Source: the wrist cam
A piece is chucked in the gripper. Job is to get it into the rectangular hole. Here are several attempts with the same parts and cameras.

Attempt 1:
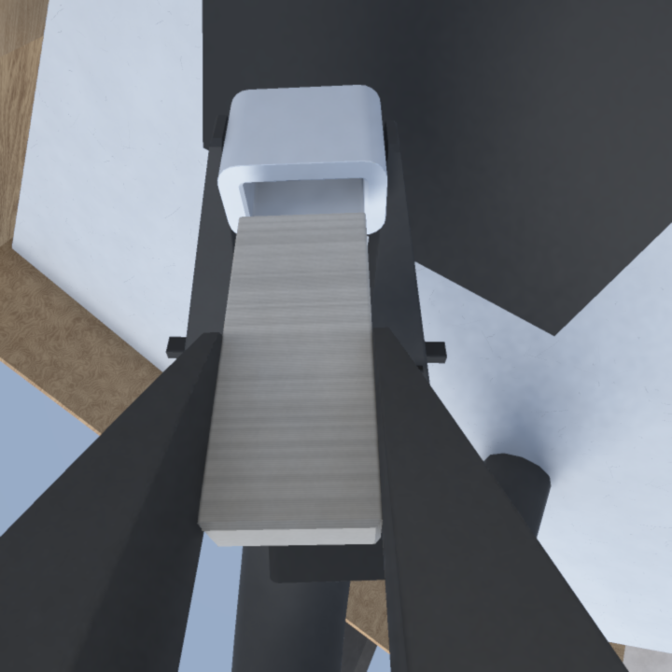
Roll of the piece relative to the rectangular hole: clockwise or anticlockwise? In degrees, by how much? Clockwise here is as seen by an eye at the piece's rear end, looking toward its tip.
0.0°
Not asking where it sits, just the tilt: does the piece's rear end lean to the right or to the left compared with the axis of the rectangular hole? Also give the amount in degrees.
0.0°
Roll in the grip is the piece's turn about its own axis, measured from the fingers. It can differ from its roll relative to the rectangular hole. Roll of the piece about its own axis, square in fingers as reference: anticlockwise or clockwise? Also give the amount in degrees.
0.0°
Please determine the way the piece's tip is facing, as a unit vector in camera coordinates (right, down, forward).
[-0.01, -0.83, 0.56]
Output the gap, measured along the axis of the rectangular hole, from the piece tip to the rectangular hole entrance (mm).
10.8 mm

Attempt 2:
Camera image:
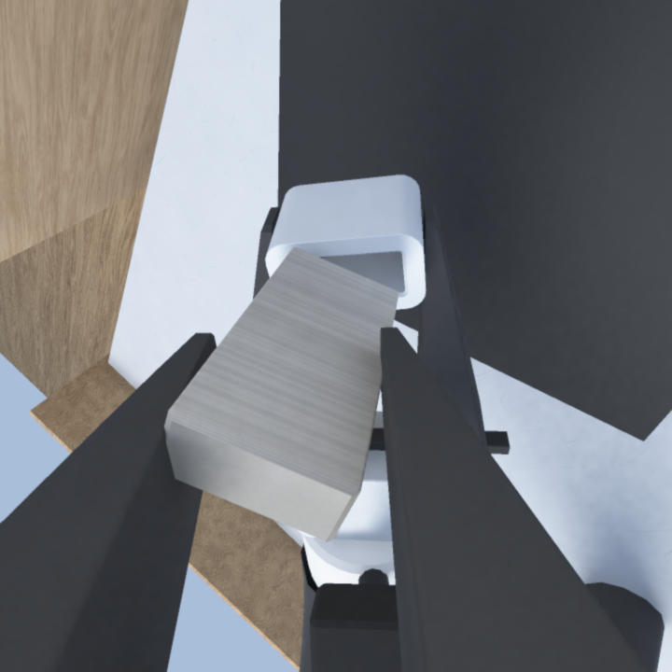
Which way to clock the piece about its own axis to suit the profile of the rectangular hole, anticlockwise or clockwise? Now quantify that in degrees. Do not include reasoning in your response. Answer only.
anticlockwise, 27.7°
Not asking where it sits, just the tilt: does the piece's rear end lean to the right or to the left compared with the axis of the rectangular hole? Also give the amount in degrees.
left, 7.0°
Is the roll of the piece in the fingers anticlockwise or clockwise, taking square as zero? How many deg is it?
clockwise, 23.0°
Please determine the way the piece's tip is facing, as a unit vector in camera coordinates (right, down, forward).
[0.18, -0.48, 0.86]
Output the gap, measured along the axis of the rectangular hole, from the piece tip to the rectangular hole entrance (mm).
4.0 mm

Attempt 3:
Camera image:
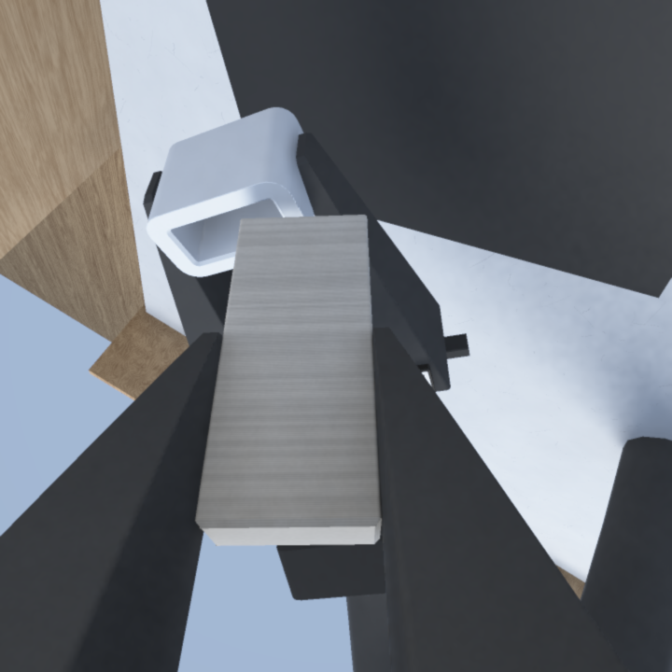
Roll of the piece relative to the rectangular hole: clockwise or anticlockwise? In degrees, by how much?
clockwise, 18.5°
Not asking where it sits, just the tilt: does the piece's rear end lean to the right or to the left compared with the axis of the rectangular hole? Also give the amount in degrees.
right, 0.1°
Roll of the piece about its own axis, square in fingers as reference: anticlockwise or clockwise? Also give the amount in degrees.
0.0°
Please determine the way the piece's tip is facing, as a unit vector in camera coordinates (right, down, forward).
[0.00, -0.82, 0.58]
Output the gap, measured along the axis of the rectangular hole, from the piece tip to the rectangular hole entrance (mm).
8.5 mm

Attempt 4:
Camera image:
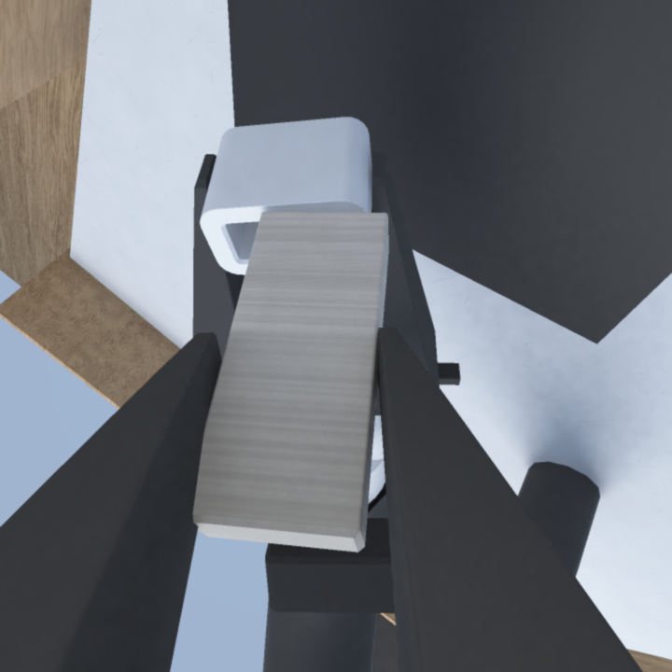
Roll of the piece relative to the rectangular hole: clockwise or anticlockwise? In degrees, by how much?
clockwise, 1.8°
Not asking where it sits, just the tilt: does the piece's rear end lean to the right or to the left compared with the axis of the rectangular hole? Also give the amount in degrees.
left, 3.9°
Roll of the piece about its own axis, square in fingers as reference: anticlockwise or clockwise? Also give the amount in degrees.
anticlockwise, 3.4°
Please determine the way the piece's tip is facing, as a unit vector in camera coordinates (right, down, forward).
[0.11, -0.84, 0.53]
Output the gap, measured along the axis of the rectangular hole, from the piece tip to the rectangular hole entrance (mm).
1.3 mm

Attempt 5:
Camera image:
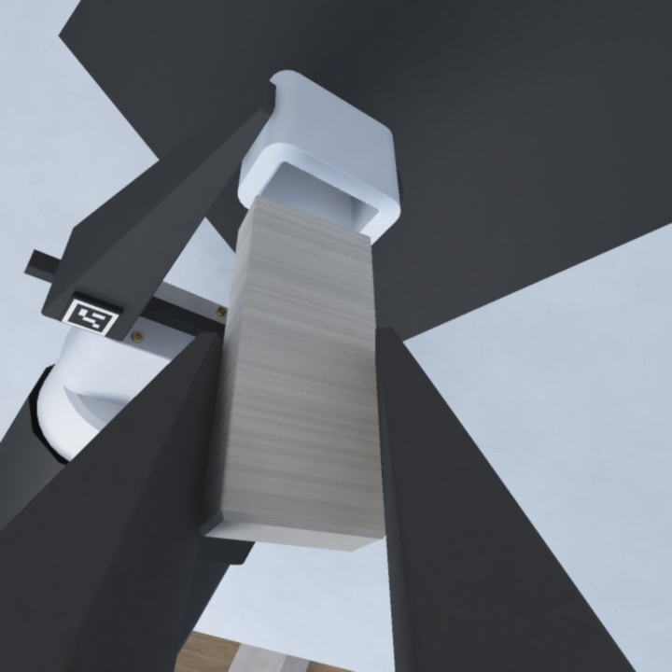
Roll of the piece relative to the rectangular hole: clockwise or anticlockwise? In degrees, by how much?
anticlockwise, 6.2°
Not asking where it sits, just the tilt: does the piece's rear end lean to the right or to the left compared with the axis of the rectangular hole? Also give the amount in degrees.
0.0°
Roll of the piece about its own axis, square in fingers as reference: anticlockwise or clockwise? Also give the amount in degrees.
clockwise, 29.6°
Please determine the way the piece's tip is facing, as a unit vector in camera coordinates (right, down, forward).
[-0.01, -0.83, 0.56]
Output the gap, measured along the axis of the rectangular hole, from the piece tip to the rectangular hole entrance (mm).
16.6 mm

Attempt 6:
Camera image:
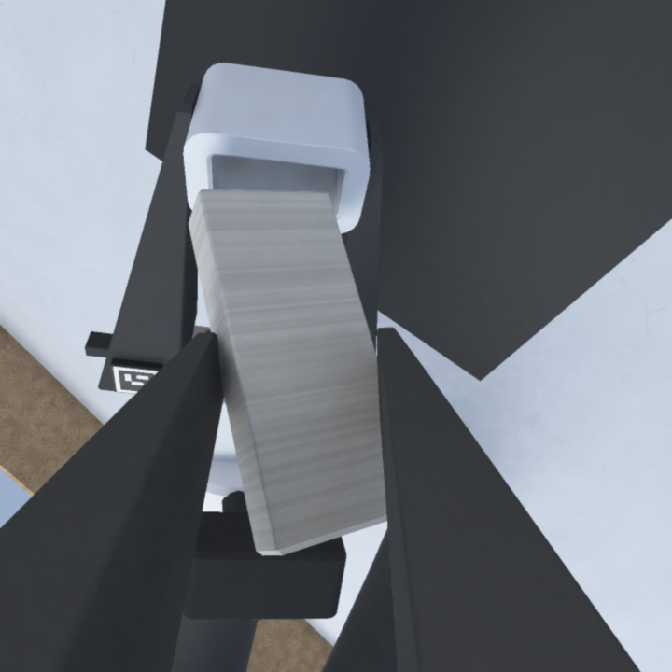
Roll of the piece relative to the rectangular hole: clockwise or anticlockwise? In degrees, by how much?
clockwise, 13.2°
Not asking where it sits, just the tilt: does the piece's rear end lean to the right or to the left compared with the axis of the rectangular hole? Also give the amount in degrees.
right, 17.6°
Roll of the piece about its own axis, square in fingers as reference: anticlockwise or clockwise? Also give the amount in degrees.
clockwise, 26.7°
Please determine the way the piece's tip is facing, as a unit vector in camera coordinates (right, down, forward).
[-0.26, -0.93, 0.27]
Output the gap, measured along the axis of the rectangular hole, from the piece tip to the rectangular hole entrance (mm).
7.1 mm

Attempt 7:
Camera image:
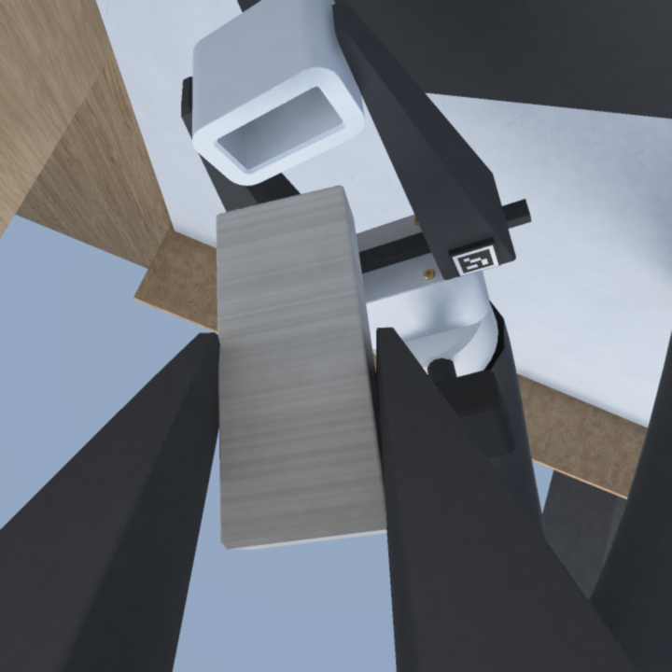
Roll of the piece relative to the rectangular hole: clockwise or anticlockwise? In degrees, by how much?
clockwise, 15.2°
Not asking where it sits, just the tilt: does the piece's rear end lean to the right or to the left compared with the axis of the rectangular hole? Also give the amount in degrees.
0.0°
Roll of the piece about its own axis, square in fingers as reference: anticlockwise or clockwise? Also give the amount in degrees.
anticlockwise, 10.8°
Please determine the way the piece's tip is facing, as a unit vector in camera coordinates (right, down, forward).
[-0.10, -0.91, 0.40]
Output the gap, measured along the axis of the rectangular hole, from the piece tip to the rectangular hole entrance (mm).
26.9 mm

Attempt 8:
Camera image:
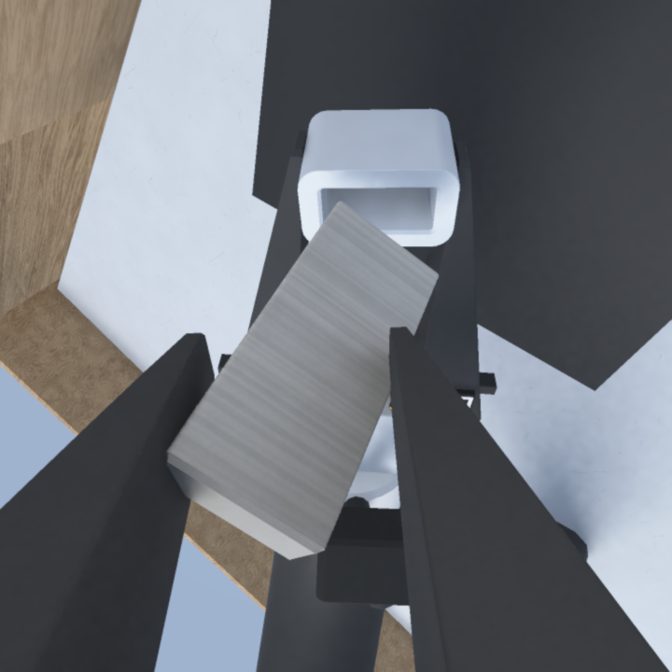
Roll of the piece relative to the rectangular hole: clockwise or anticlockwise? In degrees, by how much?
clockwise, 31.7°
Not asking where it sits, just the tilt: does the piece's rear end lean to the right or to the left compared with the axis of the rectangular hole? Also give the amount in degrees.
left, 19.1°
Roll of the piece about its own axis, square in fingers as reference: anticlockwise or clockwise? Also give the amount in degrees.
clockwise, 31.7°
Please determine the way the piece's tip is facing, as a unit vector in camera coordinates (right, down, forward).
[0.38, -0.70, 0.60]
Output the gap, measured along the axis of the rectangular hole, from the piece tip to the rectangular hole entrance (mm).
17.5 mm
